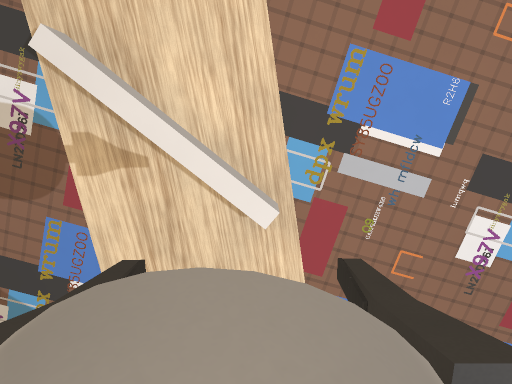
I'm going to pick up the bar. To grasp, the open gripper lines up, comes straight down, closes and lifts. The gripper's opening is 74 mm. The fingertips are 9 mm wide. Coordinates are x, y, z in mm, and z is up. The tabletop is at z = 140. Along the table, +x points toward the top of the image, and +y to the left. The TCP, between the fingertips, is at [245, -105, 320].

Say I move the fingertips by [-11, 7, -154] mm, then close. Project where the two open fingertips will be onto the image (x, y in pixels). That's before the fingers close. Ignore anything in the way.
[200, 199] and [285, 198]

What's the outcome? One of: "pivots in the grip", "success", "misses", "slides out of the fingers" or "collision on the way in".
pivots in the grip
